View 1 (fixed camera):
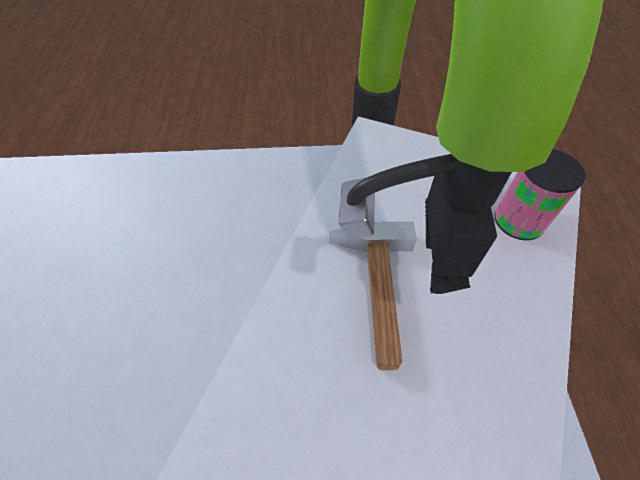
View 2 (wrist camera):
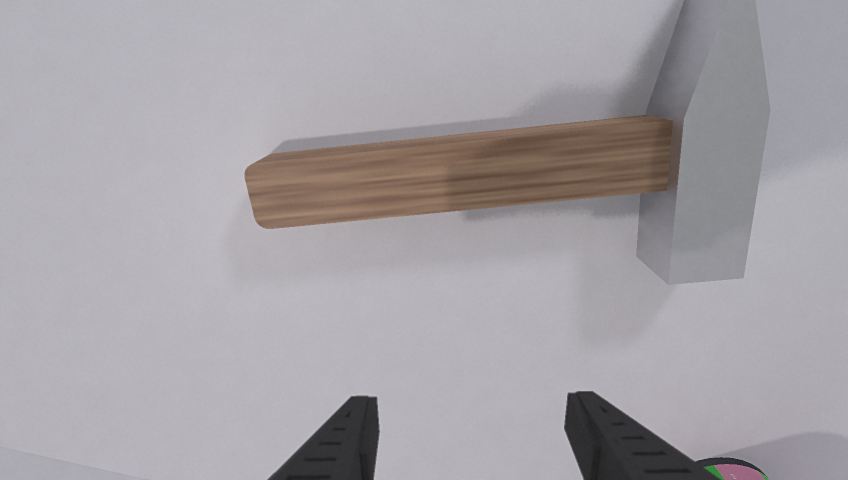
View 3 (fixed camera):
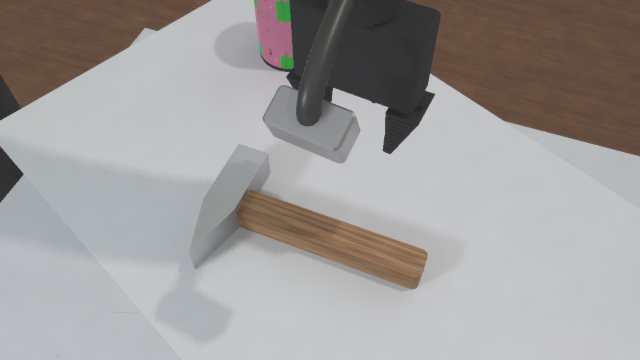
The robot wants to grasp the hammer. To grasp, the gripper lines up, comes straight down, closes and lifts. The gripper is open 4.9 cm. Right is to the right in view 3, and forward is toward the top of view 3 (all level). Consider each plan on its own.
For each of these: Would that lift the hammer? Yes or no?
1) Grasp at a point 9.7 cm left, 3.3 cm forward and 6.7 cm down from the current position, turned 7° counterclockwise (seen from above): No
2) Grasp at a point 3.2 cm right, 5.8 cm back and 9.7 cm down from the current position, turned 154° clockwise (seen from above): No
